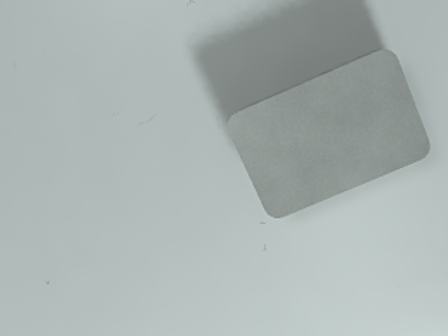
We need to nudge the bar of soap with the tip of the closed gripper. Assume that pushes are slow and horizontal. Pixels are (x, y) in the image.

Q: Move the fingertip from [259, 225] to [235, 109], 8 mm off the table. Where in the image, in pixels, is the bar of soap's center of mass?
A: [327, 133]

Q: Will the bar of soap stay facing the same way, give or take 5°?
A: No
